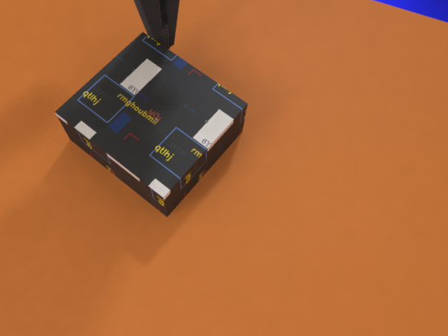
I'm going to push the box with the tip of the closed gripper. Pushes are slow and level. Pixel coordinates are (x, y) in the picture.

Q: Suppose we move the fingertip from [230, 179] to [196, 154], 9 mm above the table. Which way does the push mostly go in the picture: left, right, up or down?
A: left

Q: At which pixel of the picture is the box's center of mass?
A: [154, 122]

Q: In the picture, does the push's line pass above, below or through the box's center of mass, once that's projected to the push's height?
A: Through it

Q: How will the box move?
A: It slides along with almost no turn.
